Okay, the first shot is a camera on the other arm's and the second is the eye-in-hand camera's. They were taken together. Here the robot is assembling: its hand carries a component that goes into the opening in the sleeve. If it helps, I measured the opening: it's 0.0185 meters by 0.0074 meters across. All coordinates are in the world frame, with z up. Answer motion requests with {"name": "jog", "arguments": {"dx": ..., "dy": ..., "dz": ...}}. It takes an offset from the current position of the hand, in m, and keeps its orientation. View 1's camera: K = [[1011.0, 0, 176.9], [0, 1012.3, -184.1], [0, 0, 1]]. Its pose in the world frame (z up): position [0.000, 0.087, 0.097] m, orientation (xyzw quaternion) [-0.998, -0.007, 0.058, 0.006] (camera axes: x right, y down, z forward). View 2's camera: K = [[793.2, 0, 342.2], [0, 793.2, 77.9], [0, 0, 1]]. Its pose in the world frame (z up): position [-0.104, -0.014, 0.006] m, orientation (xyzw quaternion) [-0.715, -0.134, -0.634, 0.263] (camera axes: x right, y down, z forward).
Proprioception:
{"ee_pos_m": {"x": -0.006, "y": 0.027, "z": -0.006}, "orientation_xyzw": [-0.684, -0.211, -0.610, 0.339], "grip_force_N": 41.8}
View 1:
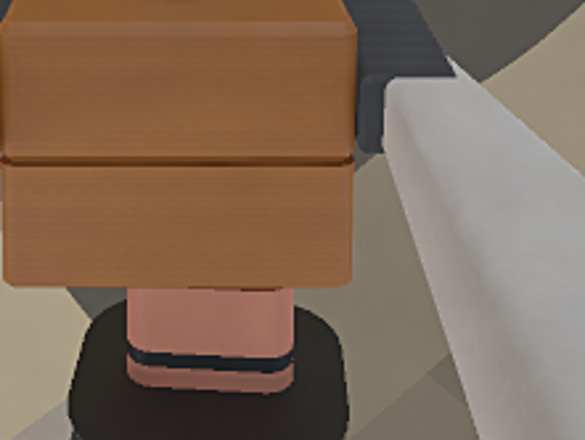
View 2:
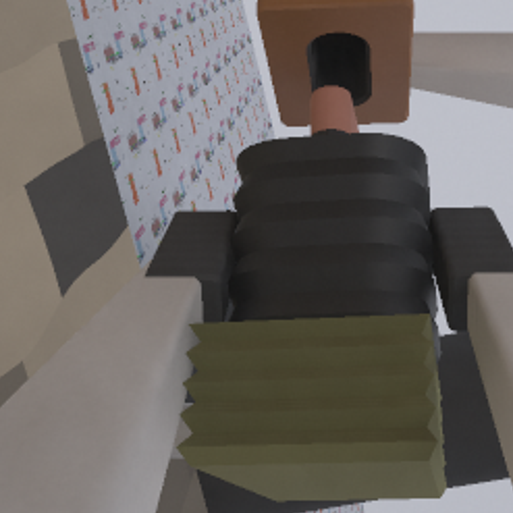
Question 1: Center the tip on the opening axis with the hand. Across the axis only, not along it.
{"name": "jog", "arguments": {"dx": -0.003, "dy": 0.000, "dz": 0.001}}
